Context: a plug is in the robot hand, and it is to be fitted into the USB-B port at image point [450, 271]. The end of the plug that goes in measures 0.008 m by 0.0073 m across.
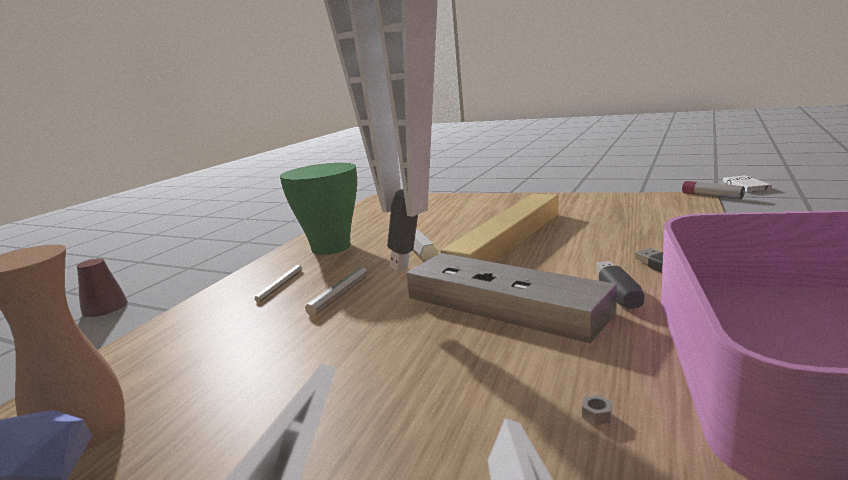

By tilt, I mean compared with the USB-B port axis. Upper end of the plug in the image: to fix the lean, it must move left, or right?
left
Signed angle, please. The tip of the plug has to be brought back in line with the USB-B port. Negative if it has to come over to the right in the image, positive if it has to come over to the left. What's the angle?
-12°
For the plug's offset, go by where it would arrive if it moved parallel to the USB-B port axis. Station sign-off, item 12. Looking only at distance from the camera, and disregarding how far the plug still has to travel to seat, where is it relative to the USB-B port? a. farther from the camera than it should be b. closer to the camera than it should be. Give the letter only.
b
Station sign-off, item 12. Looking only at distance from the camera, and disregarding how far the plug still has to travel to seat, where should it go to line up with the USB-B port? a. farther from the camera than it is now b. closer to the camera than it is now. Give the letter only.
a
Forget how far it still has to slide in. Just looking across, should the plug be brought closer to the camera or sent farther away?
farther away
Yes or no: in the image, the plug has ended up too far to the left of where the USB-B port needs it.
Yes
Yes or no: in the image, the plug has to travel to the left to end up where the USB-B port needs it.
No
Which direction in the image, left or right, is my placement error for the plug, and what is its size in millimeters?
Left, 28.1 mm
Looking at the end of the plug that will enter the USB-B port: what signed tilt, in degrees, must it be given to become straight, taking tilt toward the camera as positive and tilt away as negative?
11°
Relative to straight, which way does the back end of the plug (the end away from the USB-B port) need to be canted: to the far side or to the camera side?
Far side
